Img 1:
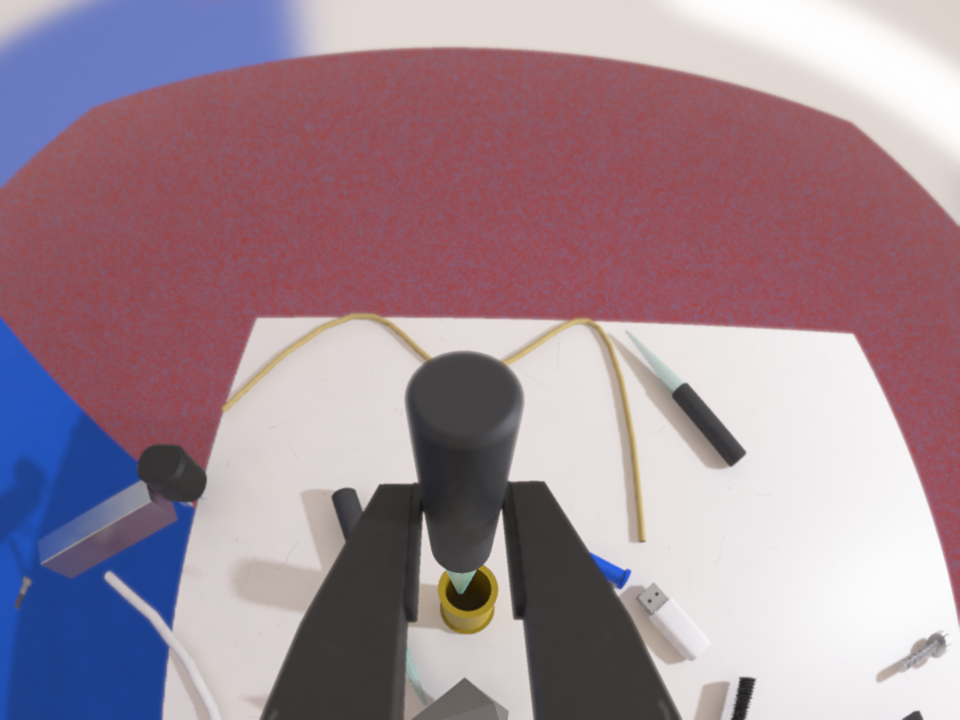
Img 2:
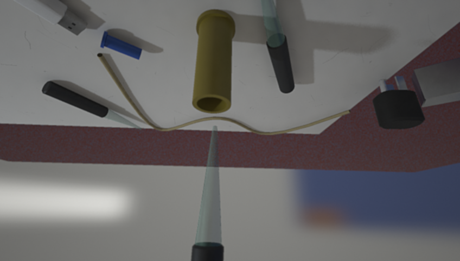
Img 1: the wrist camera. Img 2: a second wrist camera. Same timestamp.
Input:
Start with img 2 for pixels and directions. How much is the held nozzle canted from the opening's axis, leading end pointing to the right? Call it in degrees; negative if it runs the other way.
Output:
1
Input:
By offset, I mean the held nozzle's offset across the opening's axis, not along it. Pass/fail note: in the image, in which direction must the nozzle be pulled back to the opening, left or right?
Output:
Left
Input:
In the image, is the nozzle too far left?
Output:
No
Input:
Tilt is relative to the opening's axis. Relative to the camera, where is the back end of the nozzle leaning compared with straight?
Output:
Away from the camera
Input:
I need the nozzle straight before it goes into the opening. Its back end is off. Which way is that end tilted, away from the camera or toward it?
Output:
Away from the camera.
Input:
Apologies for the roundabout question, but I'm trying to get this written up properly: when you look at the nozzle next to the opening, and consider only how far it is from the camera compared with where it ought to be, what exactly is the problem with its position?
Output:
It's too close to the camera
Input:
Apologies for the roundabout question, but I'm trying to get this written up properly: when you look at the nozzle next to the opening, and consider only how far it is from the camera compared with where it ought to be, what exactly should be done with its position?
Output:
Move it farther from the camera
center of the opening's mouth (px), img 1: (468, 589)
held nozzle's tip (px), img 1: (460, 590)
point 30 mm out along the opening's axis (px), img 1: (468, 573)
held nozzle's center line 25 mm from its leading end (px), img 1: (460, 574)
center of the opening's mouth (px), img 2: (211, 104)
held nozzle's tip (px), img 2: (215, 126)
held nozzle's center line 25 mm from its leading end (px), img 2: (212, 174)
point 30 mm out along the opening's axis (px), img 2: (208, 156)
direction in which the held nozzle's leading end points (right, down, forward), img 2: [0.03, -0.94, 0.35]
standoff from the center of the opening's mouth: 14.4 mm
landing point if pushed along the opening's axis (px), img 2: (216, 102)
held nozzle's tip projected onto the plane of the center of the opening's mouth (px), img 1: (460, 596)
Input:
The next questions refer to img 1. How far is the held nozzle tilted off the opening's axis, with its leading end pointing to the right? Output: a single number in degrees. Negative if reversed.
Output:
-1
